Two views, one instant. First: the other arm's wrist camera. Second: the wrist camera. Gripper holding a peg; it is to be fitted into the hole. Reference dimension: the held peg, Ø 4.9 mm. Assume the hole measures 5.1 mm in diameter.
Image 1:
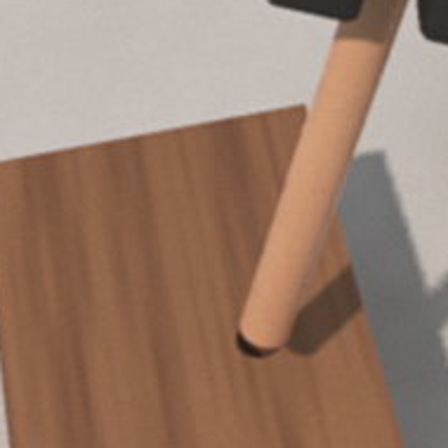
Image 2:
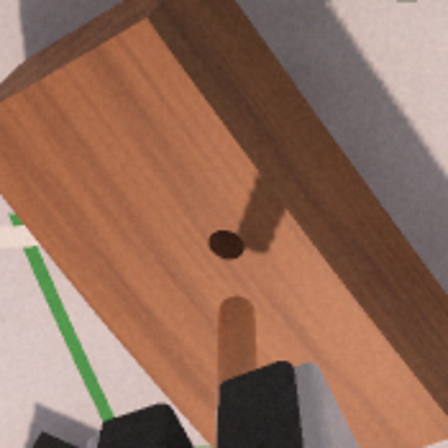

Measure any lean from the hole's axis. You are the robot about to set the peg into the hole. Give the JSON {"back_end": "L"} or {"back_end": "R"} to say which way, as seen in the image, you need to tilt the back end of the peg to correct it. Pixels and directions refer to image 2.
{"back_end": "L"}
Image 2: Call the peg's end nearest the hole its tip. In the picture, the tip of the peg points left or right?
left
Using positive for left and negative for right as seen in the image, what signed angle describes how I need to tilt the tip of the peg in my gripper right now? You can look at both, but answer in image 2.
-9°
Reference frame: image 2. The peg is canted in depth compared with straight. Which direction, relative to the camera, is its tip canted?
Away from the camera
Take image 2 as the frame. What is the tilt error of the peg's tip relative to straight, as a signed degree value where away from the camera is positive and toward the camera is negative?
+18°
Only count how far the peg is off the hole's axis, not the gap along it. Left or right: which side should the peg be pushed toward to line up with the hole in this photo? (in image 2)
left
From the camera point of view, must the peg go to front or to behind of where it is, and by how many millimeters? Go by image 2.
To front, 3.6 mm
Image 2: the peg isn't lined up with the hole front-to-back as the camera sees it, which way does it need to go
forward, toward the camera
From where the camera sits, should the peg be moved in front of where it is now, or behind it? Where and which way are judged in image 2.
in front
